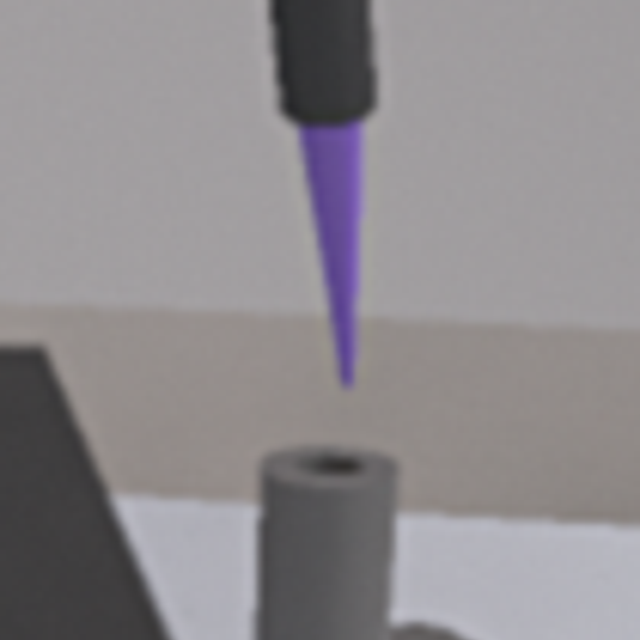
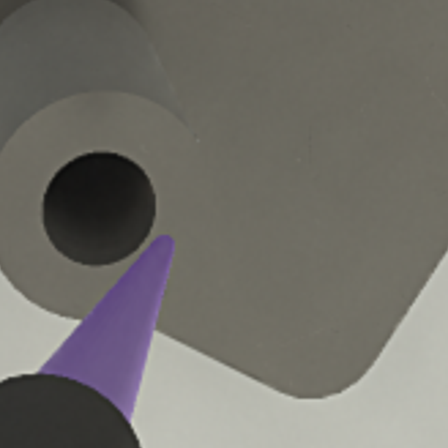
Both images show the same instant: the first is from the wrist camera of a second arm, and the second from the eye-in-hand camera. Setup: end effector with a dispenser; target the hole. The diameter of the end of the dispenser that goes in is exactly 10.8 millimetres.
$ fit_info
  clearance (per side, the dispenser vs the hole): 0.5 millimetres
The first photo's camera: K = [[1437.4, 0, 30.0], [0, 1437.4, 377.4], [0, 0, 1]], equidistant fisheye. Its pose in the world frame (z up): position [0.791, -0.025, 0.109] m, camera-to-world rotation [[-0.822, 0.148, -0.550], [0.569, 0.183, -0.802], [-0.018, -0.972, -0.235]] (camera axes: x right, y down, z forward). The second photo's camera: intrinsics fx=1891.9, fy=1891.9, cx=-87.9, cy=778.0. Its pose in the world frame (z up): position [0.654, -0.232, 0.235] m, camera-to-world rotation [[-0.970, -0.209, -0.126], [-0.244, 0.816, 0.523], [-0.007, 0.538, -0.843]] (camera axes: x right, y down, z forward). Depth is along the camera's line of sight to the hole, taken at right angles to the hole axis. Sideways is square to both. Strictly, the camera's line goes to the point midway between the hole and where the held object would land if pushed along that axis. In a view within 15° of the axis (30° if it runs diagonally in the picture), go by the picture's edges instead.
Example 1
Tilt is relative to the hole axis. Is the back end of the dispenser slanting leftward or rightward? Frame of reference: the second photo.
It slants leftward.
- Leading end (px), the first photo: [347, 385]
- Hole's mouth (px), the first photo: [329, 465]
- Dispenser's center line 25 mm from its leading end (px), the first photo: [339, 248]
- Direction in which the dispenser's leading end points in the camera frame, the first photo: [0.15, 0.87, 0.47]
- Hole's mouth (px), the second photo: [98, 209]
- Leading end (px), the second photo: [164, 245]
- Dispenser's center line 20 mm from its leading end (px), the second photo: [122, 324]
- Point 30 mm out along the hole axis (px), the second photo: [124, 305]
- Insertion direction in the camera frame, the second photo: [0.01, -0.54, 0.84]
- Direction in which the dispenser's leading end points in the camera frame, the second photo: [0.29, -0.57, 0.77]
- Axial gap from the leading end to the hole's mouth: 12.7 mm
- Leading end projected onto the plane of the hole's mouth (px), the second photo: [151, 208]
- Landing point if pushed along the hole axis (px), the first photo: [344, 457]
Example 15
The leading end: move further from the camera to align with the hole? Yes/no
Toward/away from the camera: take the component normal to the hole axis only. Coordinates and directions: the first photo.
No
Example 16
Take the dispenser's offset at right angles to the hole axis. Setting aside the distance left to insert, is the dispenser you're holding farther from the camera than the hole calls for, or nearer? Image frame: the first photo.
Farther
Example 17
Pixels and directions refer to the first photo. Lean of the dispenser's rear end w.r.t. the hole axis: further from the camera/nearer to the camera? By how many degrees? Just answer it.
16° nearer
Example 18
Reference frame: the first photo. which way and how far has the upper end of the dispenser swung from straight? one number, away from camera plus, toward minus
-16°
